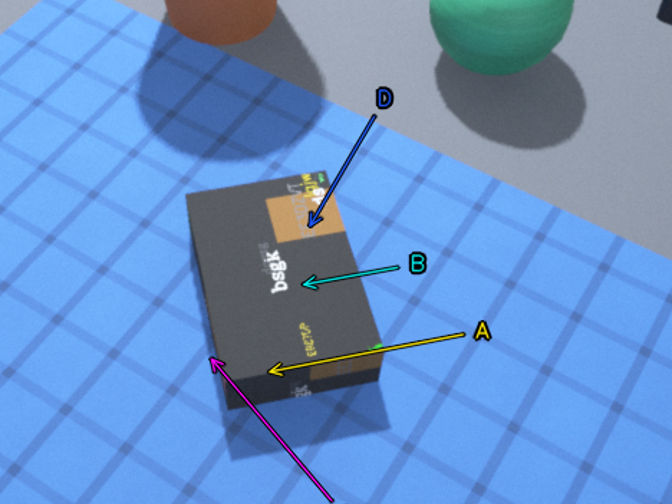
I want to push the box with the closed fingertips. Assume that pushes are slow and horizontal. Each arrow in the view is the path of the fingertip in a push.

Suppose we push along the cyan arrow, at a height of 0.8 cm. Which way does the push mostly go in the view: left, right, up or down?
left

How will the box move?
It slides along with almost no turn.
